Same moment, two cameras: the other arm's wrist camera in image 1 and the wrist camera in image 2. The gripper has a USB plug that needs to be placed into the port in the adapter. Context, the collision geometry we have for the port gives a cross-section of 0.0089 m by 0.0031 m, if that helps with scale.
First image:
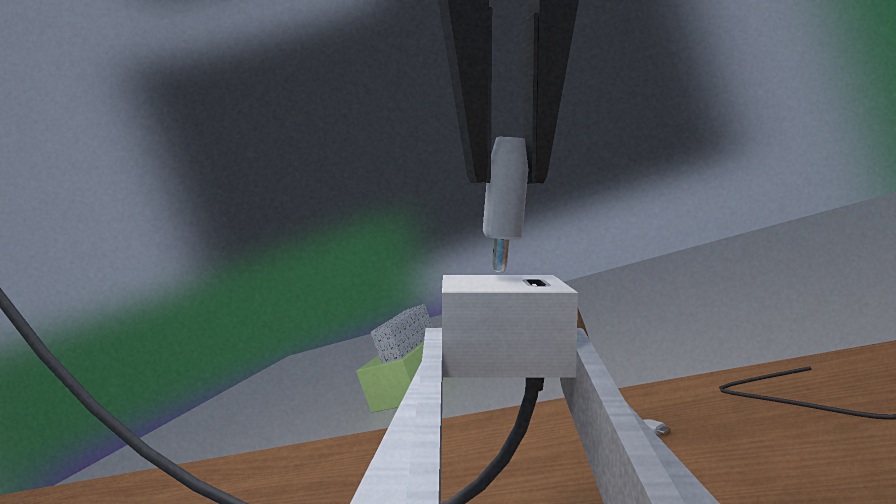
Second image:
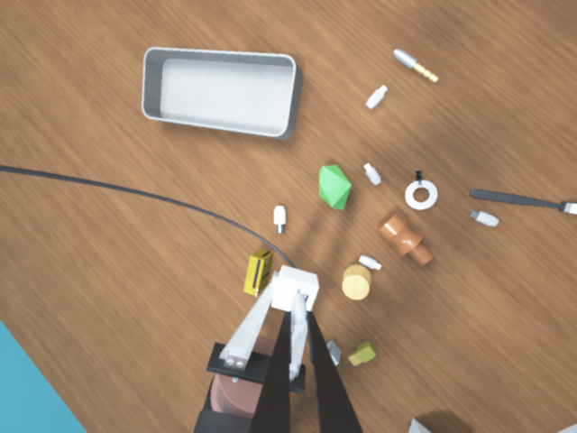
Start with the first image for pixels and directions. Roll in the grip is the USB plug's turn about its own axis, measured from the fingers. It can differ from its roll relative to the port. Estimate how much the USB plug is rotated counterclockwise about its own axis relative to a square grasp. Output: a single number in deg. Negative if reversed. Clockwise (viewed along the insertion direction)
-17
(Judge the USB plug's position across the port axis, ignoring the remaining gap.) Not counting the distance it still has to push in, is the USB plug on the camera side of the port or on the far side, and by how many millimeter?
On the far side, 4.0 mm.
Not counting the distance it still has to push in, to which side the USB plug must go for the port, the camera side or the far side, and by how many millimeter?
To the camera side, 4.0 mm.
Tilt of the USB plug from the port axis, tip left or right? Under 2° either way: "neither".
left
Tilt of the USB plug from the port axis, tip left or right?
left
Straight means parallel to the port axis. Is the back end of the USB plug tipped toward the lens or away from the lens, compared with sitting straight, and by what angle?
Toward the lens, 3°
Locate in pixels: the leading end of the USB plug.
x=498, y=268
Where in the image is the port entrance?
x=536, y=282
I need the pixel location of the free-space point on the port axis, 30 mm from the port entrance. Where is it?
x=538, y=131
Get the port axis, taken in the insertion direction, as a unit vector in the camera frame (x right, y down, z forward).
[0.00, 1.00, 0.10]
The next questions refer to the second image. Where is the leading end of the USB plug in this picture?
x=296, y=293
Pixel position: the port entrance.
x=304, y=300
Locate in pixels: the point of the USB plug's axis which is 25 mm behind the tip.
x=299, y=322
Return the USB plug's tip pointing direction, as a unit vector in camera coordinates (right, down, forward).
[-0.05, -0.38, 0.92]
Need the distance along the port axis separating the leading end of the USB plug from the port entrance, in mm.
2.3 mm
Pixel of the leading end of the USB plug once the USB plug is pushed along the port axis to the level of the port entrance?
x=296, y=291
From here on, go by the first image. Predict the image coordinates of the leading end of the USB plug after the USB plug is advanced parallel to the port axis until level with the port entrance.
x=498, y=279
